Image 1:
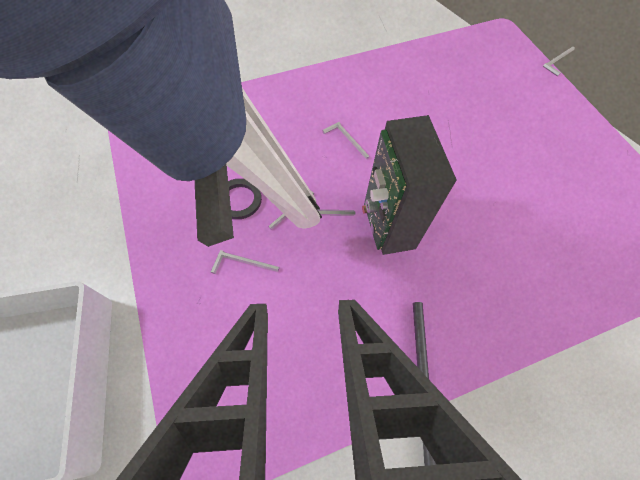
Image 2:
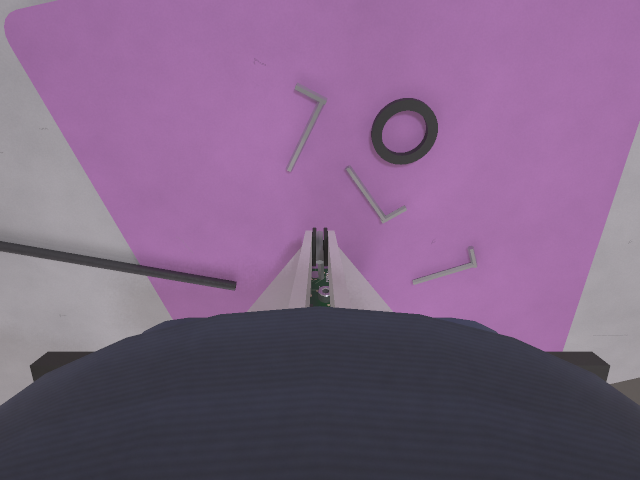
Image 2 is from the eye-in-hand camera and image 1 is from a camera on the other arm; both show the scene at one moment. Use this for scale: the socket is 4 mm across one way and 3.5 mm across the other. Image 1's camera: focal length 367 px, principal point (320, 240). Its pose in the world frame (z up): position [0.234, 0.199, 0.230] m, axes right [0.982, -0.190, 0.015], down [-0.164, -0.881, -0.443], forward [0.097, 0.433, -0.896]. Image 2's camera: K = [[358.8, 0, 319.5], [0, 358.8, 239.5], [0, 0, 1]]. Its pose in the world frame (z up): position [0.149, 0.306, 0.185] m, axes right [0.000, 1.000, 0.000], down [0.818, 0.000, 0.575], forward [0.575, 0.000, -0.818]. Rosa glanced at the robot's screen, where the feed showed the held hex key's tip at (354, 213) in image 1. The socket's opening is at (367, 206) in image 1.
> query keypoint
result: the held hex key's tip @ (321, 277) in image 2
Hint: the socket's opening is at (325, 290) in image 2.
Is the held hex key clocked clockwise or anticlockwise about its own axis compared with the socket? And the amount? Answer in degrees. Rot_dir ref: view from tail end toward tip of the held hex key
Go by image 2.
Unclear from this view: probably between 27° clockwise and 25° anticlockwise. I'd look again from closer, or from another side.
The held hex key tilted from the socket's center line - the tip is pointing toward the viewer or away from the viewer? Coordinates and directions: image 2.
away
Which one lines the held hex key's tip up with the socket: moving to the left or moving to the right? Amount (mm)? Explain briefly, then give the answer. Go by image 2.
Tip at (321, 277), socket at (325, 290)
Gap along the axis ≈ 8.8 mm
Pushed straight in, it lands at (321, 289)
Its miss has a component of 4.5 px to the left
Scale that way ≈ 1.78 px/mm
Offset = 4.5 / 1.78 = 2.5 mm
Final answer: 2.5 mm right
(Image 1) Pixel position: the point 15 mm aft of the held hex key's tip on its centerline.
(332, 212)
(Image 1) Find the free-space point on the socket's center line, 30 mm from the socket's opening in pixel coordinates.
(319, 214)
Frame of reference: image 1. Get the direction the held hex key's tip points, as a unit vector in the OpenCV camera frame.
[0.91, -0.02, 0.42]
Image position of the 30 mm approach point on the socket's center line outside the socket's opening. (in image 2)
(326, 247)
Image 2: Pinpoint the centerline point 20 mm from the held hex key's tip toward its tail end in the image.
(320, 258)
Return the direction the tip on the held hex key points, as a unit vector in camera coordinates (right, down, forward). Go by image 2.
[0.02, 0.56, 0.83]
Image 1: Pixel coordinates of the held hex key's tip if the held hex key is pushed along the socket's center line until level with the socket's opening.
(368, 210)
